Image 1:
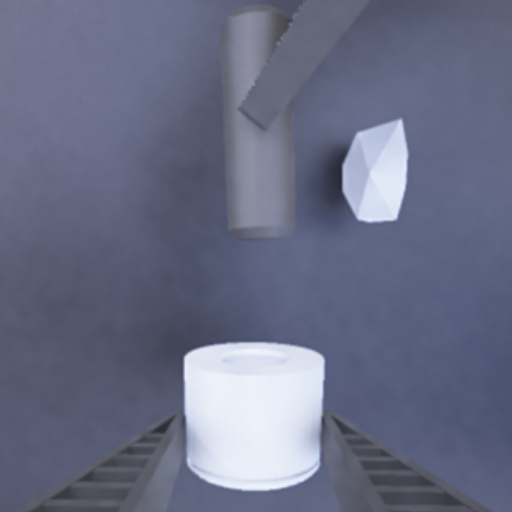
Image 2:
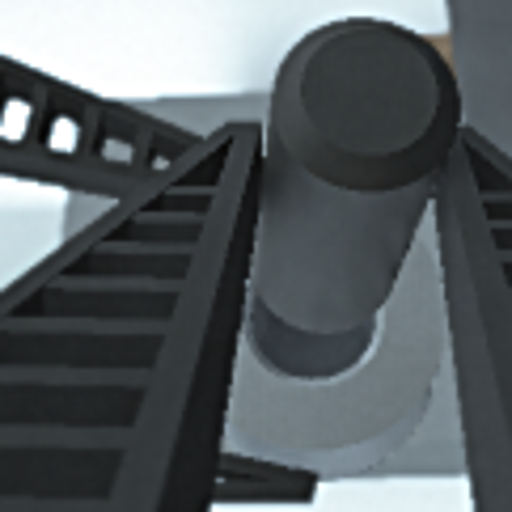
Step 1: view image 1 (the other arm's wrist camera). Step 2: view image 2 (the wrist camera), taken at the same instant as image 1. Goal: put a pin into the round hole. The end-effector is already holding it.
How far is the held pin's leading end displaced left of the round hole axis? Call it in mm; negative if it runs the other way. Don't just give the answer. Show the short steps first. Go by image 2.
Tip at (322, 268), round hole at (313, 314)
Gap along the axis ≈ 24.6 mm
Pushed straight in, it lands at (324, 329)
Its miss has a component of 10.7 px right
Scale that way ≈ 9.1 px/mm
Offset = 10.7 / 9.1 = 1.2 mm
Answer: -1.2
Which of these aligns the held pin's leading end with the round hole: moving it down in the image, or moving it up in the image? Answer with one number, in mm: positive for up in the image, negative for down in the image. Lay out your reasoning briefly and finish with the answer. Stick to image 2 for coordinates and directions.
Tip at (322, 268), round hole at (313, 314)
Gap along the axis ≈ 24.6 mm
Pushed straight in, it lands at (324, 329)
Its miss has a component of 15.4 px down in the image
Scale that way ≈ 8.98 px/mm
Offset = 15.4 / 8.98 = 1.7 mm
Answer: 1.7
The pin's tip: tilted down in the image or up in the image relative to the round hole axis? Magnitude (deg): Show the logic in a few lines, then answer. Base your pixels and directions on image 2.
Tip at (322, 268)
30 mm back along its center line: (353, 151)
If it were straight, that would be at (318, 161)
The difference has a component of 9.9 px up in the image
At about 12.17 px/mm, that's 9.9 / 12.17 = 0.8 mm
Its back end leans asin(0.8 / 30) = 2° that way, so its tip points down in the image
Answer: Down, 2 degrees
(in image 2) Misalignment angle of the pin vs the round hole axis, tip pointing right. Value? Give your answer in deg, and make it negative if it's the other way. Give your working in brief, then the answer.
Tip at (322, 268)
30 mm back along its center line: (353, 151)
If it were straight, that would be at (318, 161)
The difference has a component of 35.0 px right
At about 12.92 px/mm, that's 35.0 / 12.92 = 2.7 mm
Its back end leans asin(2.7 / 30) = 5° that way, so its tip points left
Answer: -5
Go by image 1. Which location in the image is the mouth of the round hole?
(253, 357)
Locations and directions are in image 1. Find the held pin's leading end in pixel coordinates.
(262, 238)
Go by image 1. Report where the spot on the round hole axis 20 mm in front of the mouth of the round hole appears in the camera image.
(254, 262)
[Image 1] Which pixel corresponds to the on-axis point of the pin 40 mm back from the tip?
(255, 25)
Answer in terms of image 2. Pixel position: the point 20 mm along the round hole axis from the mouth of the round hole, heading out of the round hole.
(310, 264)
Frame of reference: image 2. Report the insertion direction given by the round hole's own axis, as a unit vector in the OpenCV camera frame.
[0.03, 0.41, 0.91]
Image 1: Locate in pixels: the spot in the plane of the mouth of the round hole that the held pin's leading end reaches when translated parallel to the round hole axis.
(260, 355)
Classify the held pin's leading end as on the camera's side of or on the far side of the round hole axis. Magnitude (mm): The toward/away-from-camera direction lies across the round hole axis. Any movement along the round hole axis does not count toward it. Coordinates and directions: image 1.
Far side, 1.5 mm
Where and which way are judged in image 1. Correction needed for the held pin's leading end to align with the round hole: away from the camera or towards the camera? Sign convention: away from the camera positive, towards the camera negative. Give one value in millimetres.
-1.5
